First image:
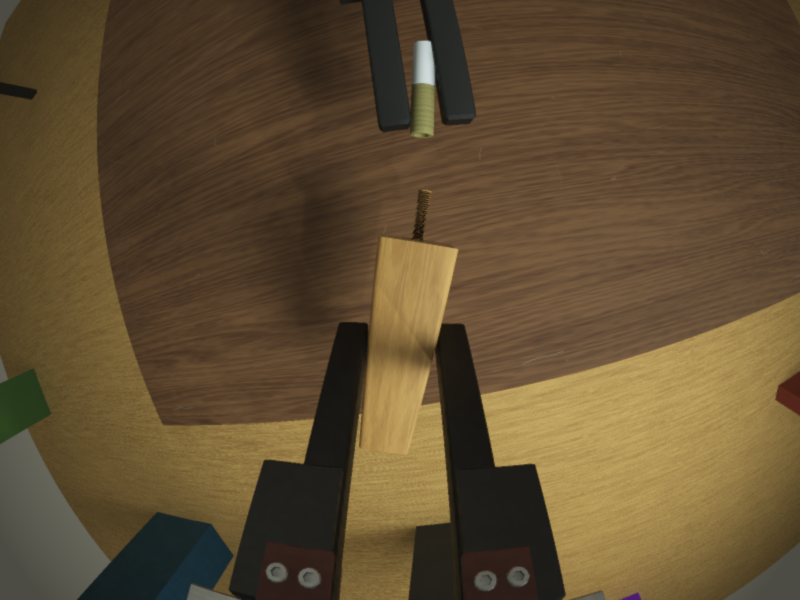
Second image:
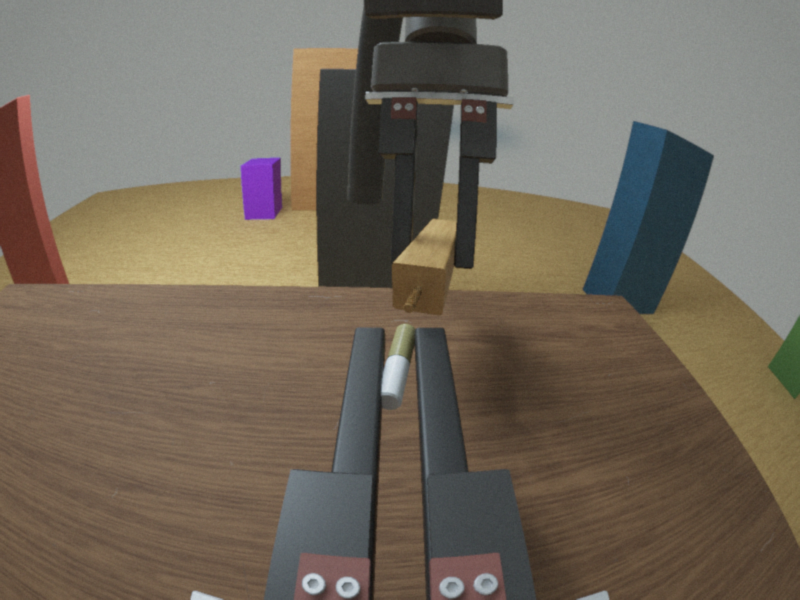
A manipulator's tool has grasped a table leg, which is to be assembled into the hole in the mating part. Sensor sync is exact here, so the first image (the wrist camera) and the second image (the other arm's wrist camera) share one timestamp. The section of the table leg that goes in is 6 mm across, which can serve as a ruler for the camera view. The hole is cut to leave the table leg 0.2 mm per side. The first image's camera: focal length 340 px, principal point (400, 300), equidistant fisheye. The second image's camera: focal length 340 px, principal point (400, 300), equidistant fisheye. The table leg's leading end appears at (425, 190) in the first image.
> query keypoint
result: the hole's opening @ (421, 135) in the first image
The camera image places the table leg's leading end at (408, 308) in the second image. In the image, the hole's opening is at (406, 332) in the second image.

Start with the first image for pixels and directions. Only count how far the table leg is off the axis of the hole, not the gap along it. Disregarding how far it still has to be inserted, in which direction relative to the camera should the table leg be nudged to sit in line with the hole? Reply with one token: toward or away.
toward
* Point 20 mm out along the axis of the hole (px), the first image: (419, 180)
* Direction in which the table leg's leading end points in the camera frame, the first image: [0.15, -0.96, -0.23]
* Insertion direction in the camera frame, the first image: [0.04, -0.97, -0.23]
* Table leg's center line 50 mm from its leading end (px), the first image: (407, 302)
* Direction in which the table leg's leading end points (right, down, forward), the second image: [-0.28, 0.50, -0.82]
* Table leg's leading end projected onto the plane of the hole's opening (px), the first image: (427, 136)
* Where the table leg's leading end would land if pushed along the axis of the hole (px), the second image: (401, 335)
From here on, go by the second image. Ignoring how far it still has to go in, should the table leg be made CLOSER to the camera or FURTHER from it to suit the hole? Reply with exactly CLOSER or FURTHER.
CLOSER
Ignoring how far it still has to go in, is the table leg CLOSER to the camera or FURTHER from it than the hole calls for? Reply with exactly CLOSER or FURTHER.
FURTHER
